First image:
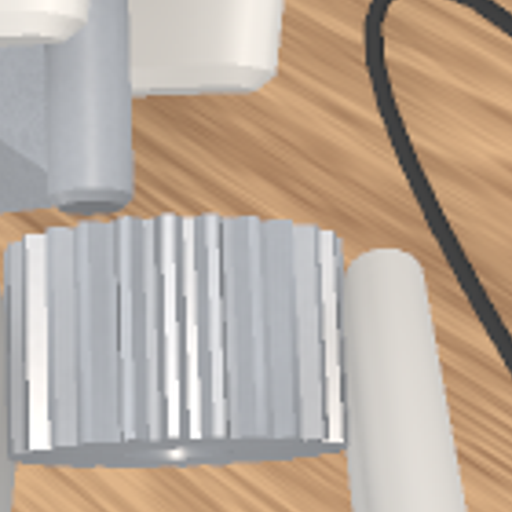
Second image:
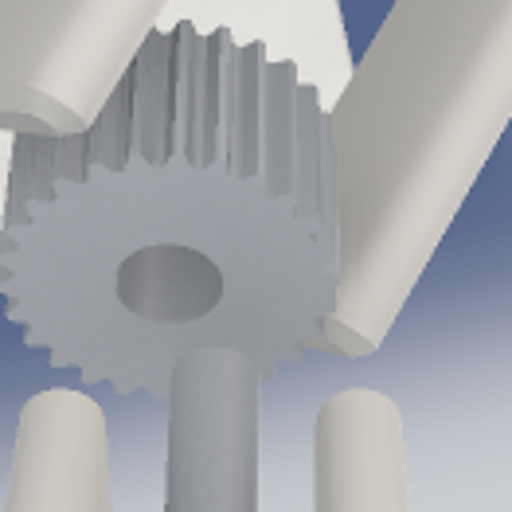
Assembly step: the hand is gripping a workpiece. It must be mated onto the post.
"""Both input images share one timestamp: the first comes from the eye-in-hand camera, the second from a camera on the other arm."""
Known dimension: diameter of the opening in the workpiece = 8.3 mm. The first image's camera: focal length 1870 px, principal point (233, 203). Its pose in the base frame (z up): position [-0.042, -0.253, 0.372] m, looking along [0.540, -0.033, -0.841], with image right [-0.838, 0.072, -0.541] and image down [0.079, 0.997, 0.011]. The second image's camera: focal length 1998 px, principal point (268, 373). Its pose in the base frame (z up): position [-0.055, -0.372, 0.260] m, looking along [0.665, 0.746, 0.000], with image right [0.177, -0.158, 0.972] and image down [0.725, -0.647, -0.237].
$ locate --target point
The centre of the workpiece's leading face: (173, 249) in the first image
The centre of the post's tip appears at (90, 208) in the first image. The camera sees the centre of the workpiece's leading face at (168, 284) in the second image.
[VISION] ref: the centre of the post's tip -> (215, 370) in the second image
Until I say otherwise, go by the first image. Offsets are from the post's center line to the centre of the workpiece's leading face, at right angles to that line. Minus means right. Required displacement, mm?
6 mm

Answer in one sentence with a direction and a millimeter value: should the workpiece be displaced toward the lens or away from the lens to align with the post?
It should be displaced 1 mm away from the lens.

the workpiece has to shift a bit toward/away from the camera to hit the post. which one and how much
away, 1 mm
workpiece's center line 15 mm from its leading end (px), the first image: (179, 446)
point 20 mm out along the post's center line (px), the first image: (96, 467)
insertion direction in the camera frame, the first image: [-0.04, -0.98, 0.22]
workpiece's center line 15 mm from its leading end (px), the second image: (175, 154)
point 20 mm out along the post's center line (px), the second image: (219, 194)
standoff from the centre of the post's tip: 4 mm
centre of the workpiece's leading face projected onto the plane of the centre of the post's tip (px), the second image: (167, 320)
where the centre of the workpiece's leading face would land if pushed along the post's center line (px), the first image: (171, 201)

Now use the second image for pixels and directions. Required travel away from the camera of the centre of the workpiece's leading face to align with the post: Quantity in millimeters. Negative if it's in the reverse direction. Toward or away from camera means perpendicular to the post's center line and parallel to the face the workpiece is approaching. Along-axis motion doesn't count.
5

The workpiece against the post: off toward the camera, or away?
toward the camera

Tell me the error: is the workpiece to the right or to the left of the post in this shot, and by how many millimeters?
To the left, 4 millimeters

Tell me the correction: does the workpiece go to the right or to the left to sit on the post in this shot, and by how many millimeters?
To the right, 4 millimeters
